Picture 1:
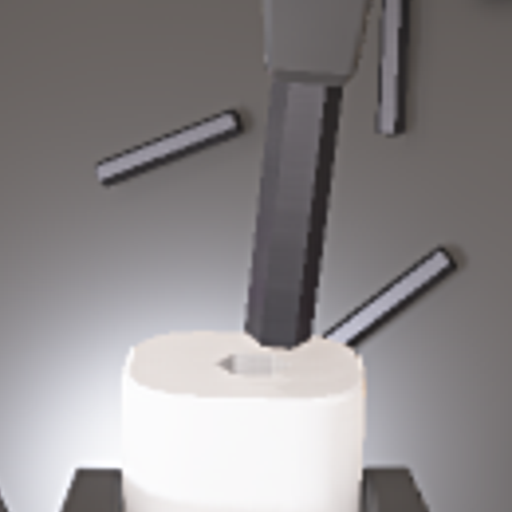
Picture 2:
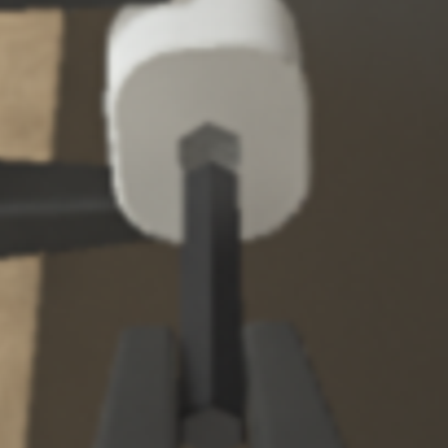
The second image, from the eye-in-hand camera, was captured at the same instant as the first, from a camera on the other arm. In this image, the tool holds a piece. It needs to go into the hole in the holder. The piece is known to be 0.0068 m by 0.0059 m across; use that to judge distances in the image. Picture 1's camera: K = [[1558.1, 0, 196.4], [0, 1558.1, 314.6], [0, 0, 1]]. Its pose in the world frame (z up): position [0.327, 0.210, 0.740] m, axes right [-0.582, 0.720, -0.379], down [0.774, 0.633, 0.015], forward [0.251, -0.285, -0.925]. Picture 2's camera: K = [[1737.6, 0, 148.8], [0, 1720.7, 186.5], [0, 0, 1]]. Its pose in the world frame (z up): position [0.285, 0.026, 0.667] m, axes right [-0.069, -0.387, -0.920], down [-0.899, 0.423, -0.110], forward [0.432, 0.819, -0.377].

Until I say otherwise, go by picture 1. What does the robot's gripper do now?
Swing the piece's tail end 5 deg to the left and 3 deg away from the viewer, pivoting on its tip. Turn it 2 deg anticlockwise, as seen from its tail end. Move the piece 2 mm to the left. Then push it straight in.
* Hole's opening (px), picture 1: (252, 364)
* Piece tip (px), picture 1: (277, 339)
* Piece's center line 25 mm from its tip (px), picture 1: (306, 95)
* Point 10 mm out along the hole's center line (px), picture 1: (255, 269)
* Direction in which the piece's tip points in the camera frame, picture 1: [-0.09, 0.93, 0.35]
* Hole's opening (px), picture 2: (209, 152)
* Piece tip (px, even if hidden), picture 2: (211, 185)
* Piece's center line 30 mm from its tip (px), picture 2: (211, 369)
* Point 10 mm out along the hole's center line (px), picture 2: (213, 199)
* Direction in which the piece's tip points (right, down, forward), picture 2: [0.03, -0.57, 0.82]
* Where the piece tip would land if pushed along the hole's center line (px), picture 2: (210, 172)
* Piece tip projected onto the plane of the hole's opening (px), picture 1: (276, 365)
